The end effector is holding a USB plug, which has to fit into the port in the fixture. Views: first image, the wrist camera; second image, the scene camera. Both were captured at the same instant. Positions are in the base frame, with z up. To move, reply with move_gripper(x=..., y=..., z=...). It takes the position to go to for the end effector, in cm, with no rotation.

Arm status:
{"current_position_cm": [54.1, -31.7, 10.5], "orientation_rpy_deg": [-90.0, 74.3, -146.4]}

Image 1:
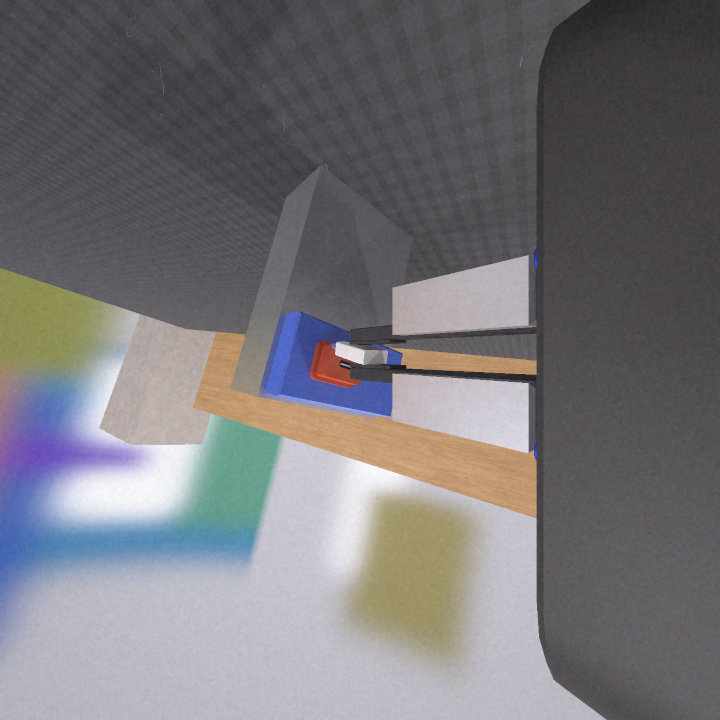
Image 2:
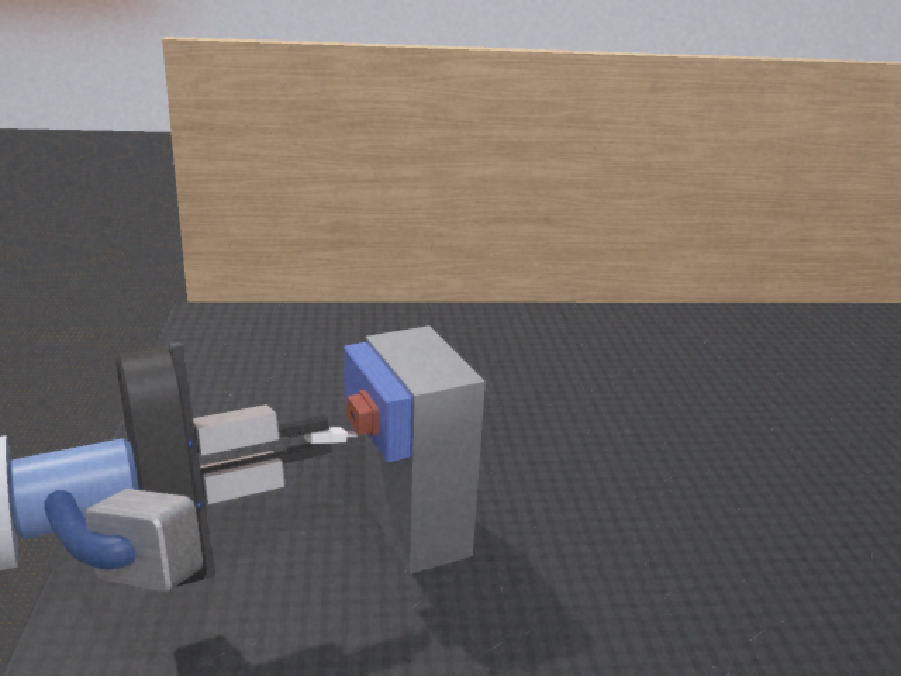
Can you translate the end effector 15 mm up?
move_gripper(x=54.1, y=-31.7, z=12.0)
